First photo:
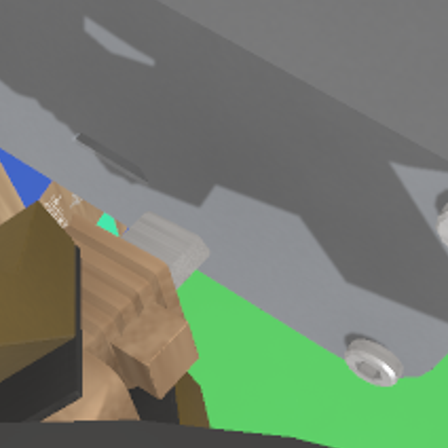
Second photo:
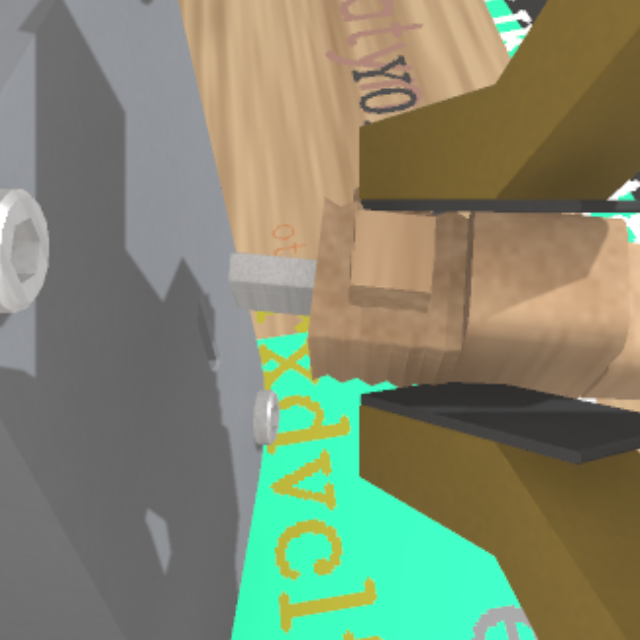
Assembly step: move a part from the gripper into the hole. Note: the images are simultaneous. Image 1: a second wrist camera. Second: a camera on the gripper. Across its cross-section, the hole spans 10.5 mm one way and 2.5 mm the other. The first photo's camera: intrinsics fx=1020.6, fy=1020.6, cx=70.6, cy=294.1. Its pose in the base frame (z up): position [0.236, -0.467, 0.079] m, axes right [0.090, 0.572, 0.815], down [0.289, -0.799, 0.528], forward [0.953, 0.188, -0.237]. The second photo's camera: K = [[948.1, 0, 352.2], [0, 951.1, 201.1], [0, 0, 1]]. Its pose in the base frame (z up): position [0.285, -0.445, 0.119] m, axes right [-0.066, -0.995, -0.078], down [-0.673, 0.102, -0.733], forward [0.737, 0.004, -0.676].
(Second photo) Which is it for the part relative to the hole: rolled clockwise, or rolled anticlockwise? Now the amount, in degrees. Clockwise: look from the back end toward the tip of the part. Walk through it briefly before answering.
Across its tip, its midline runs from [233, 295] to [236, 273]
Matched to the hole, that would run from [232, 292] to [236, 275]
So it's rolled about 22° anticlockwise
Answer: anticlockwise, 22°
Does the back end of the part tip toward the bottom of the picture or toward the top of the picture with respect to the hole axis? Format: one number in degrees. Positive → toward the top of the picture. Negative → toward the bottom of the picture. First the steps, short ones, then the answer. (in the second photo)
Tip at [234, 284]
30 mm back along its center line: [579, 318]
If it were straight, that would be at [585, 287]
The difference has a component of 30.2 px toward the bottom of the picture
At about 11.87 px/mm, that's 30.2 / 11.87 = 2.5 mm
Its back end leans asin(2.5 / 30) = 5° that way, so its tip points toward the top of the picture
Answer: -5
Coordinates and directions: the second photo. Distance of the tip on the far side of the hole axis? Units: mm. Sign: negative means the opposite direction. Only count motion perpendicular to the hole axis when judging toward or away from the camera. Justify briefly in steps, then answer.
The second photo: tip at [234, 284], hole at [208, 337]
The first photo: tip at [175, 228], hole at [110, 157]
Let g be the gap along the axis, d the offset away from the second photo's camera, and s the offset downward in the second photo
s ≈ -5.0 mm
In the second photo it looks 2.1 mm out along the axis: 0.97 g + 0.26 d + 0.01 s = 2.1
In the first photo it looks 10.5 mm across the axis (right is positive): -0.53 d - 0.85 s = 10.5
Solving: g = 5.4 mm, d = -11.8 mm
Answer: -11.8
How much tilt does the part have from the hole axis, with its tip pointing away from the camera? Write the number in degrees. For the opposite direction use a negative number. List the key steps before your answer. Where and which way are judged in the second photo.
If it were straight, the part would be seen about 76° from end-on
It's seen about 81° from end-on
Its back end leans 81 - 76 = 5° further from the camera, so its tip points nearer to the camera
Answer: -5
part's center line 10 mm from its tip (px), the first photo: [114, 290]
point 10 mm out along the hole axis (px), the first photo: [60, 218]
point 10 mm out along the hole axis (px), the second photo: [307, 339]
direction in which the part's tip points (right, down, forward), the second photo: [-0.99, -0.10, 0.03]
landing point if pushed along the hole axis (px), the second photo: [174, 283]
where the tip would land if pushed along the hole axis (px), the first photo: [202, 193]
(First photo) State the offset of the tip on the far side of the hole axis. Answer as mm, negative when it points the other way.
-6.9
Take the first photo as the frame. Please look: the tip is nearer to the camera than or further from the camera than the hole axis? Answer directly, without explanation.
nearer
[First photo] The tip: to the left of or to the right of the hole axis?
right
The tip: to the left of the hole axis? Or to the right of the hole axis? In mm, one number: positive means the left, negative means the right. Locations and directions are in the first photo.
-10.8
